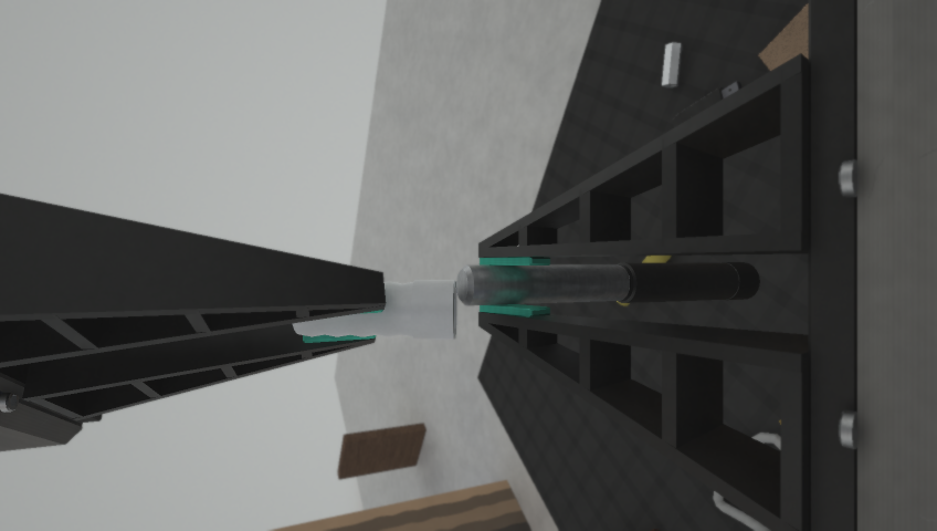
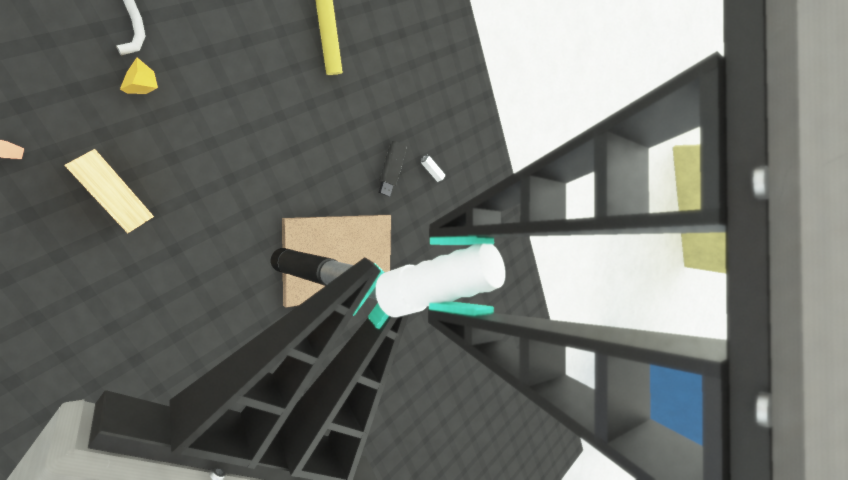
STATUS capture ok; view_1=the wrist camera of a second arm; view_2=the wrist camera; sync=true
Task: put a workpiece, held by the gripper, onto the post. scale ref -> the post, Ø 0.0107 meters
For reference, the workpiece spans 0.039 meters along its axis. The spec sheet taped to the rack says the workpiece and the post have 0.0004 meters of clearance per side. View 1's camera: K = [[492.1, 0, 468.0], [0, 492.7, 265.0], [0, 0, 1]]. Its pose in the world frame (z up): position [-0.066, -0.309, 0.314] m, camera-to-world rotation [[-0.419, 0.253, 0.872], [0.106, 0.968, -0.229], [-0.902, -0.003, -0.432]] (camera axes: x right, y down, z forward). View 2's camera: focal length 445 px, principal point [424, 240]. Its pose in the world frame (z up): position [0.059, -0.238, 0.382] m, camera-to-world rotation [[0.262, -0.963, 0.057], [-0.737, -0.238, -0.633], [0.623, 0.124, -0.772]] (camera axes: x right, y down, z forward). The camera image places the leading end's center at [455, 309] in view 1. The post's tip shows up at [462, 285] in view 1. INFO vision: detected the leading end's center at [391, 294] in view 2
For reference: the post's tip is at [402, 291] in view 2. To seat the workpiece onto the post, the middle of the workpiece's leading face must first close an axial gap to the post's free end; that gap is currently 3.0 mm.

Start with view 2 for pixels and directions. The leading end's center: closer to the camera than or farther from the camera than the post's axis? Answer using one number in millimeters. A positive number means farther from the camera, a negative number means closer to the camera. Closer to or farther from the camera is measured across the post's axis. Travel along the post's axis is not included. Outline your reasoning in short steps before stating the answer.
View 2: leading end at [391, 294], post at [402, 291]
View 1: leading end at [455, 309], post at [462, 285]
Let g be the gap along the axis, d the offset away from view 2's camera, and s the offset downward in view 2
s ≈ 1.9 mm
In view 2 it looks -3.1 mm out along the axis: 0.63 g + 0.78 d - 0.01 s = -3.1
In view 1 it looks 1.7 mm out along the axis: 0.93 g + 0.06 d - 0.36 s = 1.7
Solving: g = 3.0 mm, d = -6.4 mm
Final answer: -6.4
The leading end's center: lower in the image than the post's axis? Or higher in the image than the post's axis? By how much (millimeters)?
Lower, 1.9 mm
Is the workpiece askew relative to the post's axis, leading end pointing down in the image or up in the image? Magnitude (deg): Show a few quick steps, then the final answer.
Leading end at [391, 294]
30 mm back along its center line: [465, 272]
If it were straight, that would be at [455, 312]
The difference has a component of 41.2 px up in the image
At about 3.52 px/mm, that's 41.2 / 3.52 = 11.7 mm
Its back end leans asin(11.7 / 30) = 23° that way, so its leading end points down in the image
Final answer: Down, 23°
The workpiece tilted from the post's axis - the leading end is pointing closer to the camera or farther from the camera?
Closer
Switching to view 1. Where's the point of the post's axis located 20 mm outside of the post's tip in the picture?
[386, 286]
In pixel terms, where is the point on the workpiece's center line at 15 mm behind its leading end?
[396, 309]
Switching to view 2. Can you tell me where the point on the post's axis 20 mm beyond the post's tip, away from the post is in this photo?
[441, 301]
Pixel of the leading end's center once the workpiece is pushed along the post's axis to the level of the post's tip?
[386, 293]
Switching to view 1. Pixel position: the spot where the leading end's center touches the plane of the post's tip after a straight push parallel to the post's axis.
[466, 309]
